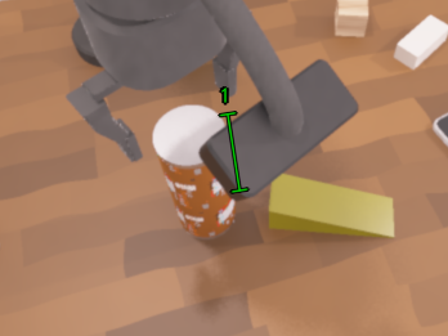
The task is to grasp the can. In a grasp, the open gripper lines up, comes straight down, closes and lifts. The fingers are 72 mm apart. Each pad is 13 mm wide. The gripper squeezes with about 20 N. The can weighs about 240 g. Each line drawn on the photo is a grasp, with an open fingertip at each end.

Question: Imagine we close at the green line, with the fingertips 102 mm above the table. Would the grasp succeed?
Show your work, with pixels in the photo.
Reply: Open fingertips: (227, 114) and (239, 190)
Way in: clear.
The fingers overlap it by 32 mm from their tips.
They meet a corner or a slope.
That's too steep for friction to hold.
Answer: No.
